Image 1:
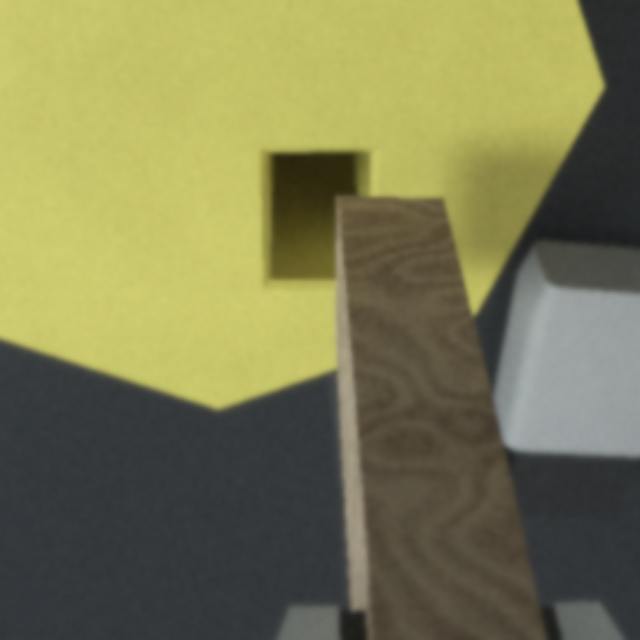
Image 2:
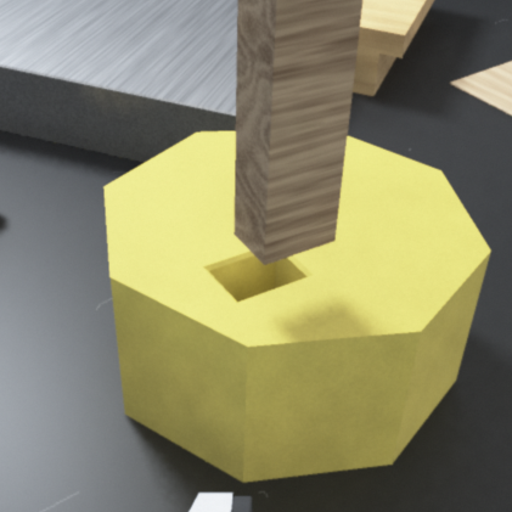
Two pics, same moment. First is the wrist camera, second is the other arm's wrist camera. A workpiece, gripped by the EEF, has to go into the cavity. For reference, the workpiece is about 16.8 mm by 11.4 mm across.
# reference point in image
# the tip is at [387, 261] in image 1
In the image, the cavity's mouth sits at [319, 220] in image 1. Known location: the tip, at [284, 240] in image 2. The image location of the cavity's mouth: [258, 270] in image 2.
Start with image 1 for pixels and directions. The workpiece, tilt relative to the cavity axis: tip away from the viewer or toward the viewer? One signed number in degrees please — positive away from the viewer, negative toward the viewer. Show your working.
If it were straight, the workpiece would be seen about 30° from end-on
It's seen about 30° from end-on
Its rear end leans 30 - 30 = 0°
Answer: 0

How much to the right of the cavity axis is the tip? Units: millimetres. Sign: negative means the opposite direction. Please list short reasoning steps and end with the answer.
Tip at [387, 261], cavity at [319, 220]
Gap along the axis ≈ 12.0 mm
Pushed straight in, it lands at [380, 212]
Its miss has a component of 61.1 px to the right
Scale that way ≈ 8.33 px/mm
Offset = 61.1 / 8.33 = 7.3 mm
Answer: 7.3

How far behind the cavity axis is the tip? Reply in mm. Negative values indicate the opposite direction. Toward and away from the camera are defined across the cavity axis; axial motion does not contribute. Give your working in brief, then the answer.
Image 1: tip at [387, 261], cavity at [319, 220]
Image 2: tip at [284, 240], cavity at [258, 270]
Let g be the gap along the axis, d the offset away from image 1's camera, and s the offset to the right in image 1
s ≈ 7.3 mm
In image 1 it looks 4.9 mm out along the axis: 0.46 g + 0.88 d - 0.05 s = 4.9
In image 2 it looks 6.3 mm out along the axis: 0.8 g - 0.39 d - 0.46 s = 6.3
Solving: g = 11.9 mm, d = -0.3 mm
Answer: -0.3
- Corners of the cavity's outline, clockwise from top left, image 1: [267, 154], [372, 154], [368, 283], [269, 283]
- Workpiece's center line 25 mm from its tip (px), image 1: [405, 392]
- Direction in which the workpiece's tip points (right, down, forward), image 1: [0.00, -0.59, 0.81]
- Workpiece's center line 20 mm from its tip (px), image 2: [290, 150]
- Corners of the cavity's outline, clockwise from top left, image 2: [208, 267], [277, 244], [308, 273], [237, 299]
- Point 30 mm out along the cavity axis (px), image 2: [263, 144]
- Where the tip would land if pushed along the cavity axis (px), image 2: [281, 287]
